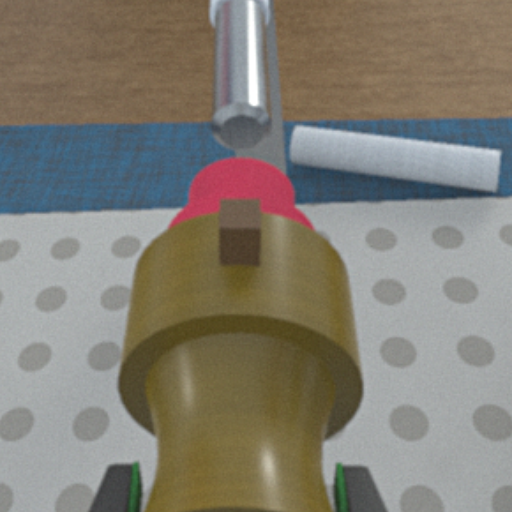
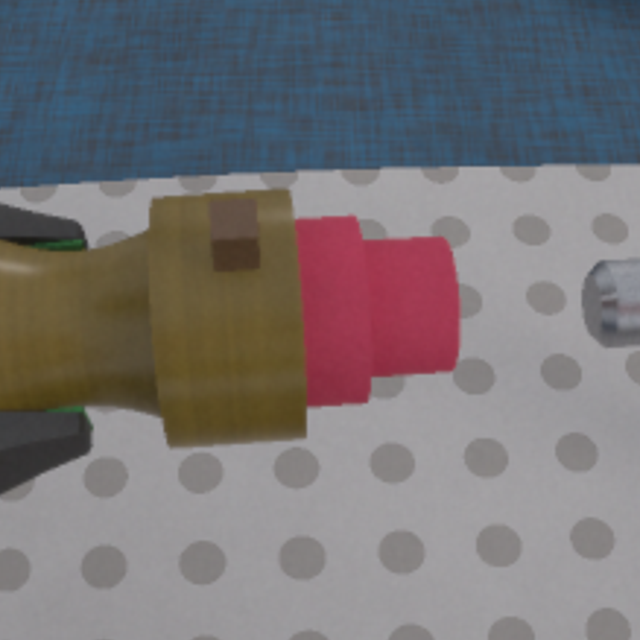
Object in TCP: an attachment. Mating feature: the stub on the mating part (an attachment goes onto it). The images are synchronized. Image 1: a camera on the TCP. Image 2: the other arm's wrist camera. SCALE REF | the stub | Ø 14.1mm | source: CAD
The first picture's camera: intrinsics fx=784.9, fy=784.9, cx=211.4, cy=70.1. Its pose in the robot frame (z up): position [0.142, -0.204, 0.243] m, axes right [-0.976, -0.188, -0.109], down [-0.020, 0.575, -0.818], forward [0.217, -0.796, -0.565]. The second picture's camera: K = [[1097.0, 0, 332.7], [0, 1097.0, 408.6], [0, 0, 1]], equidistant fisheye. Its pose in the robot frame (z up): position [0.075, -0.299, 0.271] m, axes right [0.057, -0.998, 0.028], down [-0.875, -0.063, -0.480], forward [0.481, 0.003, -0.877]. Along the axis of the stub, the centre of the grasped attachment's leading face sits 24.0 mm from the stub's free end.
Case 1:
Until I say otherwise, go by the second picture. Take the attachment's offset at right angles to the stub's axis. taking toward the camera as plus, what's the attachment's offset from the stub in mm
+2.7 mm
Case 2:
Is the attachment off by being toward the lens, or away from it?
Toward the lens, 2.7 mm.
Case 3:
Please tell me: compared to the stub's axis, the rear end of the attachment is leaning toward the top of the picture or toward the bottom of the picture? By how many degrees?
1° up
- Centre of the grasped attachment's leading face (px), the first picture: (241, 196)
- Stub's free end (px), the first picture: (241, 132)
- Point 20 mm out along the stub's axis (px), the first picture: (242, 193)
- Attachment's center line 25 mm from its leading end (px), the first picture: (240, 297)
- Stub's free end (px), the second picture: (591, 305)
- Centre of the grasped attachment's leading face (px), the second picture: (447, 304)
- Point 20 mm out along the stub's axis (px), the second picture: (470, 313)
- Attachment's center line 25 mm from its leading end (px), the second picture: (283, 314)
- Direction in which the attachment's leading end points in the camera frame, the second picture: [0.99, -0.07, 0.07]
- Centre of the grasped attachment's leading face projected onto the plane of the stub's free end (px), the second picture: (596, 293)
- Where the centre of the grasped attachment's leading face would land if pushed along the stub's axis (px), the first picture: (240, 121)
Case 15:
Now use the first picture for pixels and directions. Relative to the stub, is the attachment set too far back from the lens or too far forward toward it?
Too far forward toward the lens, 3.2 mm.
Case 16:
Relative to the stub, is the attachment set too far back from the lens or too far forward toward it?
Too far forward toward the lens, 3.2 mm.
